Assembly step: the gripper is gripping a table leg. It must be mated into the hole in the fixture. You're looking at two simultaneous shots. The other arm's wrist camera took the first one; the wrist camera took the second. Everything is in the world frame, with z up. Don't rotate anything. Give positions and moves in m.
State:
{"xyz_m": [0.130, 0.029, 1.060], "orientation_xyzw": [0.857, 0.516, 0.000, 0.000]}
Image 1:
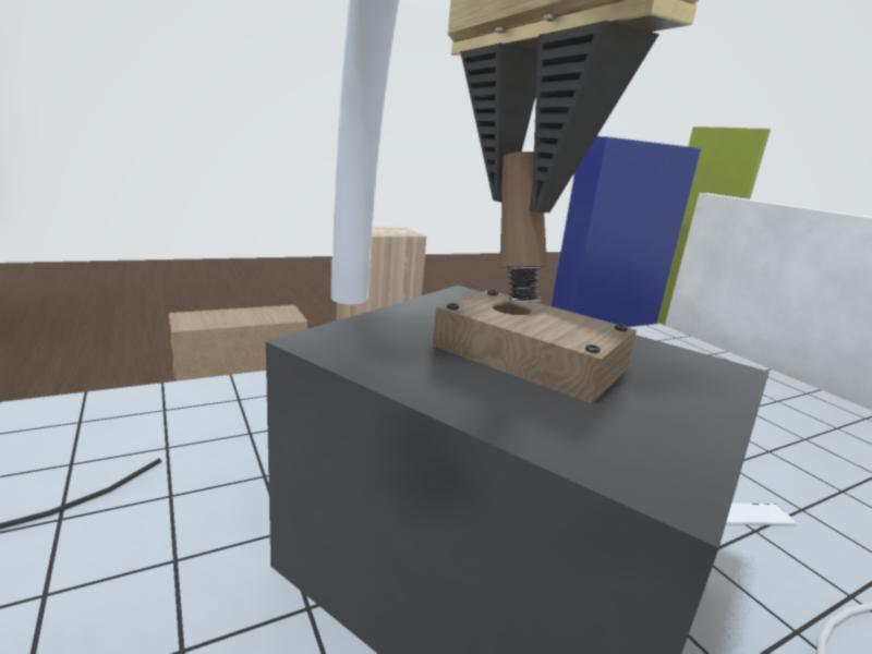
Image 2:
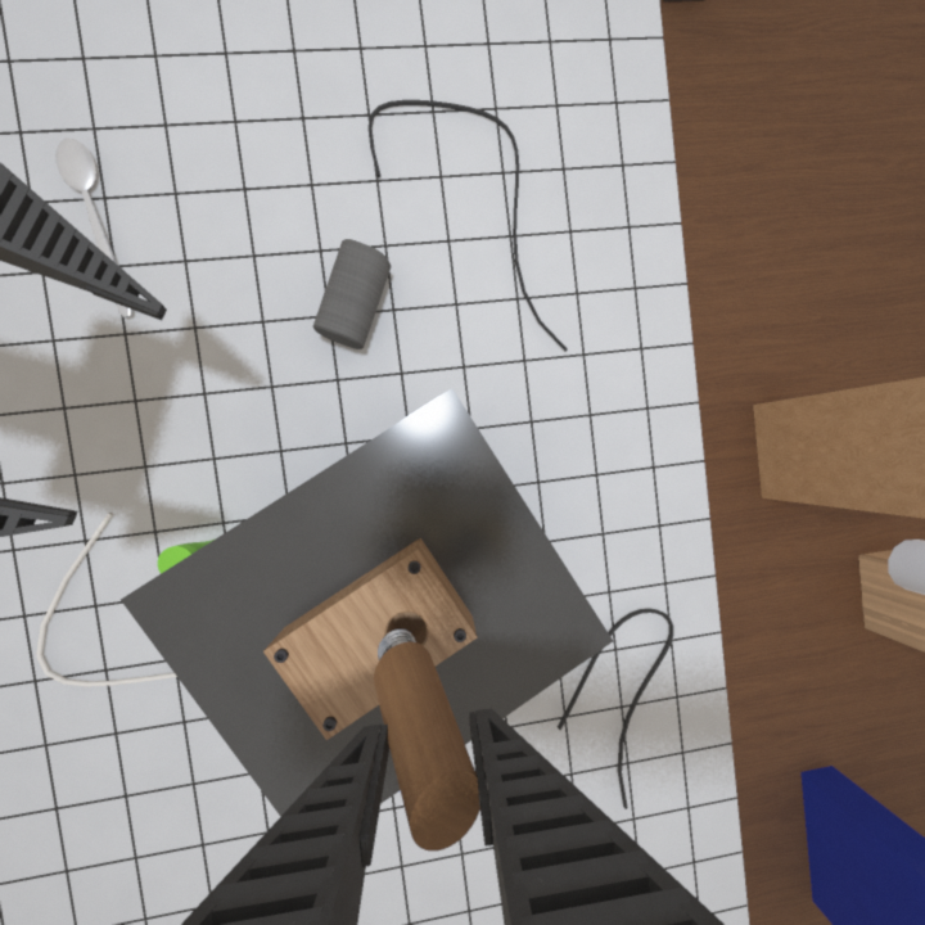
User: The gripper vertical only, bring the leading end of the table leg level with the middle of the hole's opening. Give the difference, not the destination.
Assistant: [0.000, 0.000, -0.004]
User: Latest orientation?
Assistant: [0.857, 0.516, 0.000, 0.000]
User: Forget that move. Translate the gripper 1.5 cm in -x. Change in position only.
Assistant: [-0.015, 0.000, 0.000]
